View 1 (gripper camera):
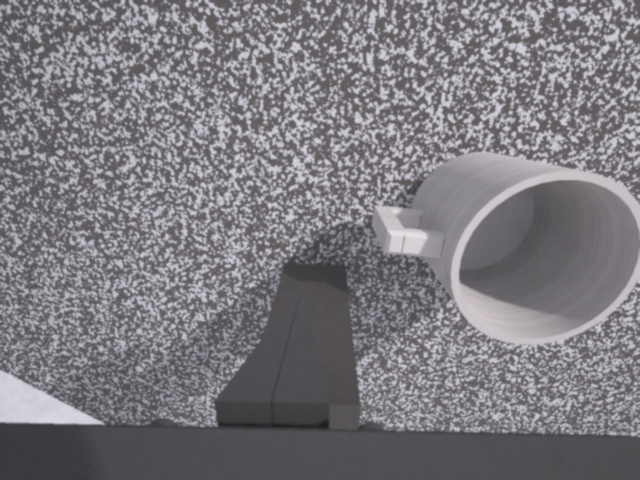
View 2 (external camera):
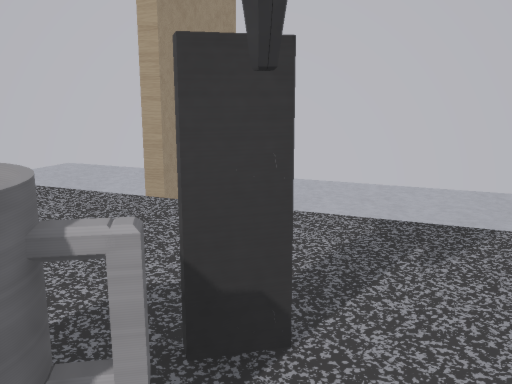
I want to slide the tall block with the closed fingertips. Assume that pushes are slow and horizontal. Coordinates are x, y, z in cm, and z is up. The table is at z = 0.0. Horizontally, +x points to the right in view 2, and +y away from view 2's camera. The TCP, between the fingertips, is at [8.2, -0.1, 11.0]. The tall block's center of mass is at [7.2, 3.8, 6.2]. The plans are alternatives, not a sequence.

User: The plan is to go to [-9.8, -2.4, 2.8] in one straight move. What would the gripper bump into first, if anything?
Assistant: The mug

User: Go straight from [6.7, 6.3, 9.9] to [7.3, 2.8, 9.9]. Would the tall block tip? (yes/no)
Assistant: yes
